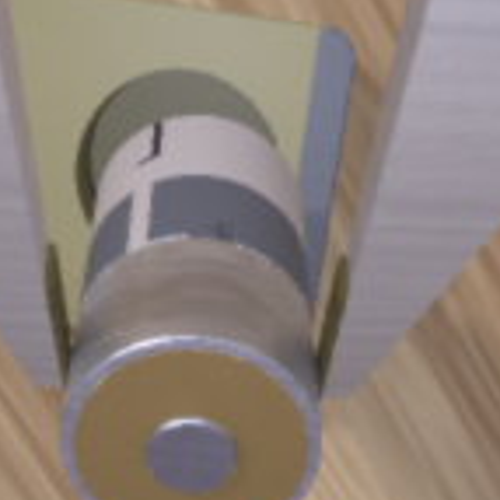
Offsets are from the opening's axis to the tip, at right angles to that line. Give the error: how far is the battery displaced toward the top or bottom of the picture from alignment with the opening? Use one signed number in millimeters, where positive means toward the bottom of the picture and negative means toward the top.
+3 mm

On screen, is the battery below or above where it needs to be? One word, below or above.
below

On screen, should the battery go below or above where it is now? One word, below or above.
above

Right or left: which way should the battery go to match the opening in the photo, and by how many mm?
Left, 3 mm

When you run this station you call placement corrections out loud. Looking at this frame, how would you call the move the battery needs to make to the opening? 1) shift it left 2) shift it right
1

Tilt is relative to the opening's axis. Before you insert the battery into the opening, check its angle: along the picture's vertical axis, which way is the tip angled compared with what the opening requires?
Up

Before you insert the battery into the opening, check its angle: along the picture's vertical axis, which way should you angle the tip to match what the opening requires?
Down

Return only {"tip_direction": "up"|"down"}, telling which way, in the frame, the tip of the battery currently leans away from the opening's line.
{"tip_direction": "up"}
